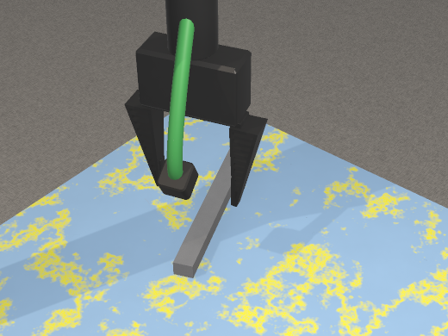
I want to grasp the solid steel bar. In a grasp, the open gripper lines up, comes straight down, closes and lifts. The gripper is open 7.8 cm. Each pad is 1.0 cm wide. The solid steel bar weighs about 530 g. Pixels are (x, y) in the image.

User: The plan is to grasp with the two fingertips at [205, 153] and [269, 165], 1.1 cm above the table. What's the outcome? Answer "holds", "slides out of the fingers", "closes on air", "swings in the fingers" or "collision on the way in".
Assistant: swings in the fingers
